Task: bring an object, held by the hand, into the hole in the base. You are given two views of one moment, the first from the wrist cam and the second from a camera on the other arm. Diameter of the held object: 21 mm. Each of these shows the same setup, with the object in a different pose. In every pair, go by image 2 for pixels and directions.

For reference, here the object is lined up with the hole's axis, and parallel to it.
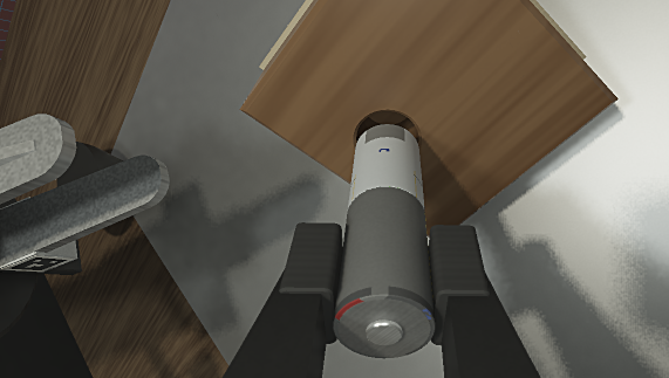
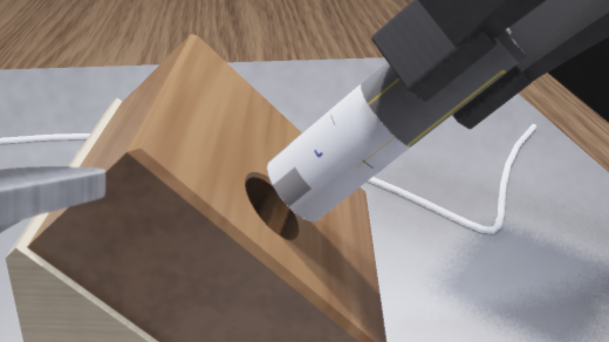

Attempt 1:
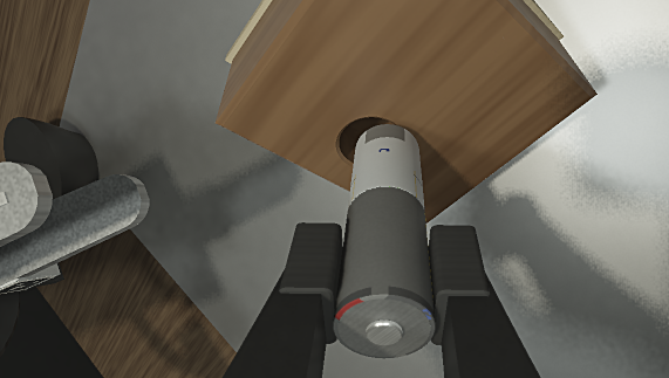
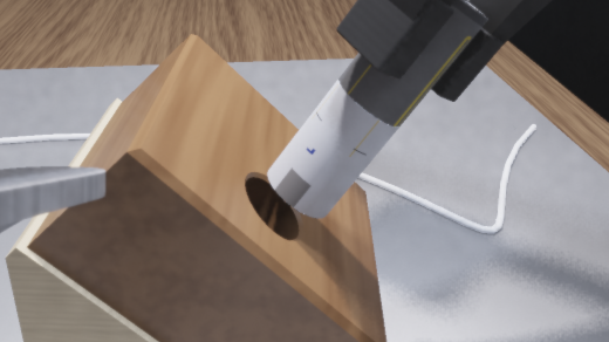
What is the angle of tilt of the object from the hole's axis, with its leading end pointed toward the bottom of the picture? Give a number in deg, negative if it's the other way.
11.4
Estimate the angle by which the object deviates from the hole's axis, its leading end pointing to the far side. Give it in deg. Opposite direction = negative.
0.9
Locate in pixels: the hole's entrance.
(275, 205)

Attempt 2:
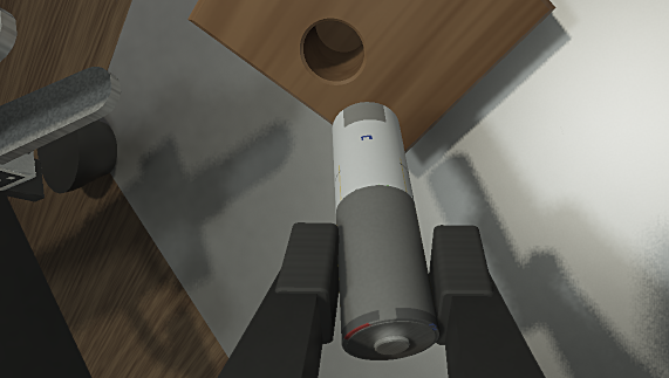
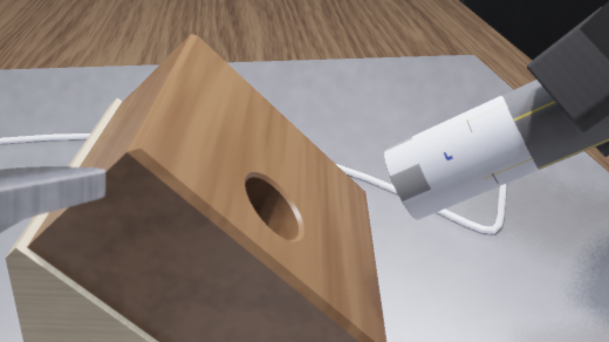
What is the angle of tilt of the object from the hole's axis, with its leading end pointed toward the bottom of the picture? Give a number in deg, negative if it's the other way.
-13.4
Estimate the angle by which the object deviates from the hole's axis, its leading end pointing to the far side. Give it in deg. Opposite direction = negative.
-1.7
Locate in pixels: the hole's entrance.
(275, 205)

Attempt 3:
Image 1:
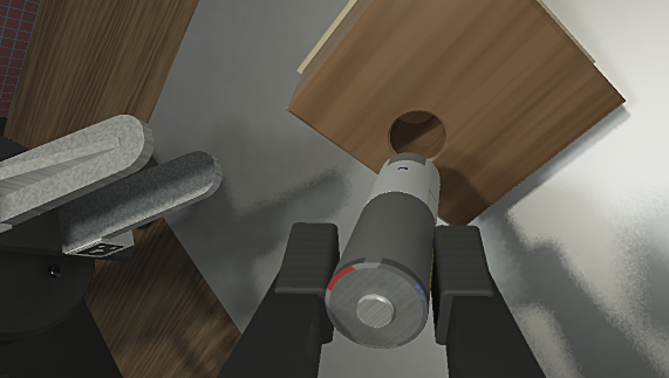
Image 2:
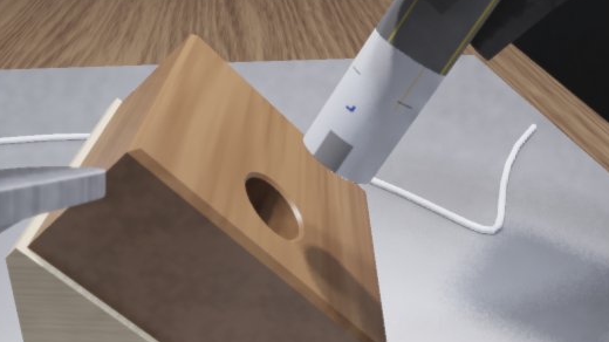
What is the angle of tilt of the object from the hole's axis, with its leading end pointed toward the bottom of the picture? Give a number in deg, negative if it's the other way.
15.5
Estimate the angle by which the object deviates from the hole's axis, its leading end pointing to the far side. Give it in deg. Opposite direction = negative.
1.1
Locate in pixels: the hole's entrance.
(275, 205)
